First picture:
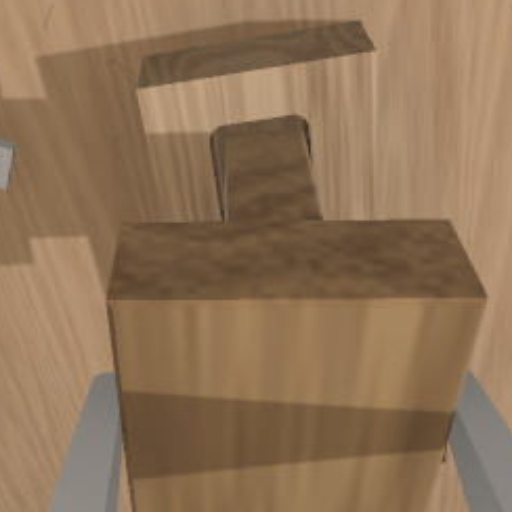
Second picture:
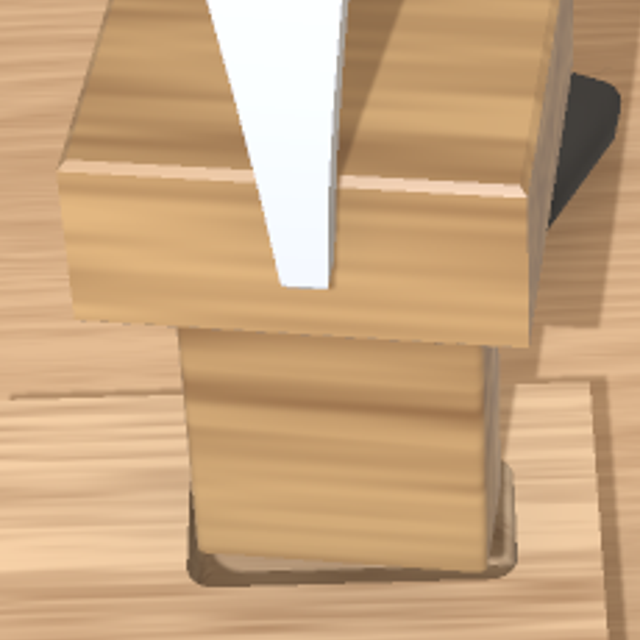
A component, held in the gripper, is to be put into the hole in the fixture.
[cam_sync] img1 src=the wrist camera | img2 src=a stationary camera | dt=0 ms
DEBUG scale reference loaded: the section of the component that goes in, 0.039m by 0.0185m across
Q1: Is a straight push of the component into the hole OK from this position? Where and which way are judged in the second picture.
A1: Not yet. Roll the component 8 deg anticlockwise, as seen from its back end. Then guide it straight in.
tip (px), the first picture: [261, 207]
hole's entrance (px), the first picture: [266, 206]
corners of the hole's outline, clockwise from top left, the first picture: [206, 127], [308, 112], [318, 274], [231, 285]
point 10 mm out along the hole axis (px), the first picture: [269, 225]
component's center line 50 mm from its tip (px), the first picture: [274, 328]
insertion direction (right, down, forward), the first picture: [0.02, -0.65, 0.76]
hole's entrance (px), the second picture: [351, 521]
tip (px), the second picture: [350, 514]
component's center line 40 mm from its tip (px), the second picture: [337, 289]
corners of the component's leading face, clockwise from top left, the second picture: [218, 457], [502, 476], [486, 572], [195, 552]
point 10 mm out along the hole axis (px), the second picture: [348, 467]
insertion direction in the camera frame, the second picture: [0.05, 0.72, 0.70]
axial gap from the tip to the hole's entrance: 0.1 mm
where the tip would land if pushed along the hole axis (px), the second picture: [350, 514]
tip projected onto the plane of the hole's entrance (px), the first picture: [261, 207]
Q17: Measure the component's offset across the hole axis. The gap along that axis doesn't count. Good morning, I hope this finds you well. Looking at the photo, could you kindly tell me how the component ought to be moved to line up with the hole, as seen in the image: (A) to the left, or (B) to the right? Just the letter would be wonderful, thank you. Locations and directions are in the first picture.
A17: B
